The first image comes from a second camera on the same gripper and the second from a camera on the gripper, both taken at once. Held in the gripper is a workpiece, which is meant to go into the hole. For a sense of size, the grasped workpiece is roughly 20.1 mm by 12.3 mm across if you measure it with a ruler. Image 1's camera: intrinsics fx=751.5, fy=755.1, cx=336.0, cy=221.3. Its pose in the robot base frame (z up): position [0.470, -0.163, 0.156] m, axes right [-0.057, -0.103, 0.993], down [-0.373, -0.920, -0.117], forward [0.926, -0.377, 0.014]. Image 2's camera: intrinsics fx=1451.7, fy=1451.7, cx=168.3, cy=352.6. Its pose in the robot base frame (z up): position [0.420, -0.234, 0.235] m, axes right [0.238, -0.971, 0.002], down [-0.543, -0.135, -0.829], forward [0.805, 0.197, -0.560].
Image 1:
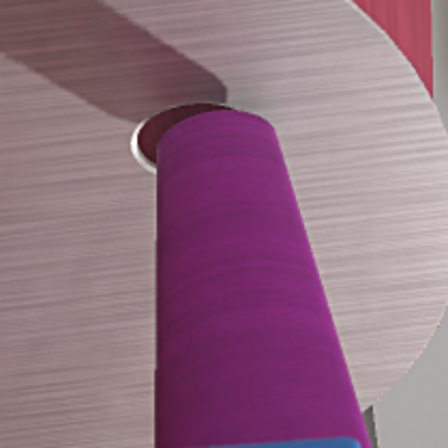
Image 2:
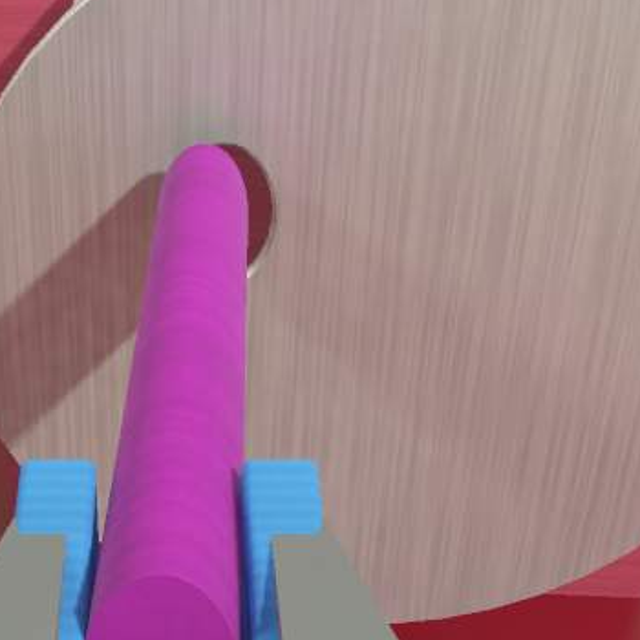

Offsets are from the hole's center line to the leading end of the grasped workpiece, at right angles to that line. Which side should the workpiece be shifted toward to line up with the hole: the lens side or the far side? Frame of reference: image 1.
the far side
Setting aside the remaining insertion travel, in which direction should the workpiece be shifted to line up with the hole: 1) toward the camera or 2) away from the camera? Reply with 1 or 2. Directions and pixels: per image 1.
2
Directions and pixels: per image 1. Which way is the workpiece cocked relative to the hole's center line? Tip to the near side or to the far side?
far side
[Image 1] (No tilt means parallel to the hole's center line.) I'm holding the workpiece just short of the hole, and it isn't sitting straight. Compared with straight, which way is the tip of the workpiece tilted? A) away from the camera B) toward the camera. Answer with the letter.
A
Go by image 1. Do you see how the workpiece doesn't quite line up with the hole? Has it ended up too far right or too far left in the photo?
It's ended up too far right.
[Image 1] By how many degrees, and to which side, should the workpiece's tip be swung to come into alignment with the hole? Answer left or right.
7 degrees, right
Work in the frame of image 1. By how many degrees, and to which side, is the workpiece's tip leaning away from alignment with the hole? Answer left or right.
7 degrees, left
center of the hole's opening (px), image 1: (197, 142)
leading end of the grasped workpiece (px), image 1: (217, 145)
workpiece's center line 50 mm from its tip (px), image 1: (246, 340)
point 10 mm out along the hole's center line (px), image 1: (193, 169)
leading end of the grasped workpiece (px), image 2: (202, 213)
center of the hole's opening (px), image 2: (222, 216)
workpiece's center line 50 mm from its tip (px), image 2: (187, 386)
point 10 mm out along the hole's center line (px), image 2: (220, 251)
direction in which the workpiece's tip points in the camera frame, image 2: [0.05, -0.45, 0.89]
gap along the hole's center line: 0.73 cm
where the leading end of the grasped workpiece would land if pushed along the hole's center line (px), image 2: (204, 188)
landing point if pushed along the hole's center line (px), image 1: (220, 126)
